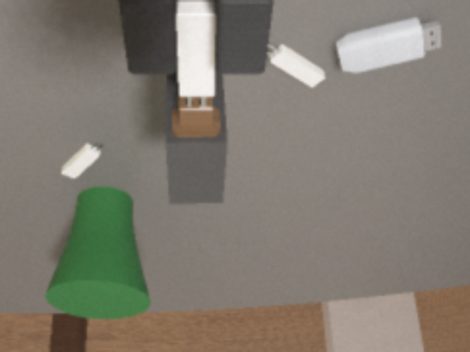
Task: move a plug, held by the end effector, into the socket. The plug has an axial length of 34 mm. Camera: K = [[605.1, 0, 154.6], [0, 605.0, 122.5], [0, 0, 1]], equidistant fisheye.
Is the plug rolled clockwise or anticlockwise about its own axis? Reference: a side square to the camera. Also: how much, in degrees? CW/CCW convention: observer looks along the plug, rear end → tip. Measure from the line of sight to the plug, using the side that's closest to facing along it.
Unclear from this view: probably between 4 degrees clockwise and 30 degrees anticlockwise. I'd look again from closer, or from another side.
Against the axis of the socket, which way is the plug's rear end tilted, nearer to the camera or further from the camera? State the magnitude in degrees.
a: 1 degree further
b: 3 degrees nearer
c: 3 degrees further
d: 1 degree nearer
b
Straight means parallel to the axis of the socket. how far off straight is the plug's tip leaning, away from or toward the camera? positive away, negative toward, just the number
+3°
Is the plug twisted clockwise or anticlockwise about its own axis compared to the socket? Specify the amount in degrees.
Unclear from this view: somewhere between 31 degrees clockwise and 3 degrees anticlockwise. A closer look or another angle would help.
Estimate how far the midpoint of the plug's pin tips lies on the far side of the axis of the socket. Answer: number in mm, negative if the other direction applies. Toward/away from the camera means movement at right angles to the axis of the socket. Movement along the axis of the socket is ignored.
-1.5
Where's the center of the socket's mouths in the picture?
[195, 101]
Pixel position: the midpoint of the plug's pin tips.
[196, 105]
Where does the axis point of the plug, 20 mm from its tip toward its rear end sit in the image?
[196, 51]
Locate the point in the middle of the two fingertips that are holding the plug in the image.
[196, 41]
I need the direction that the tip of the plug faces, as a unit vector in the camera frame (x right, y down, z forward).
[0.05, 0.58, 0.81]
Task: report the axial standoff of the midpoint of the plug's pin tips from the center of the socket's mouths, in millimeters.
0.2
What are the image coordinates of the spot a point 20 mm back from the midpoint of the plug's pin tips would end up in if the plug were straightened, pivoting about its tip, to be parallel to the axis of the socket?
[196, 48]
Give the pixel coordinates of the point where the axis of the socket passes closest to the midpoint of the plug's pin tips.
[195, 100]
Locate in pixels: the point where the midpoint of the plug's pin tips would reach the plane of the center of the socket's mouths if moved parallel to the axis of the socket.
[196, 105]
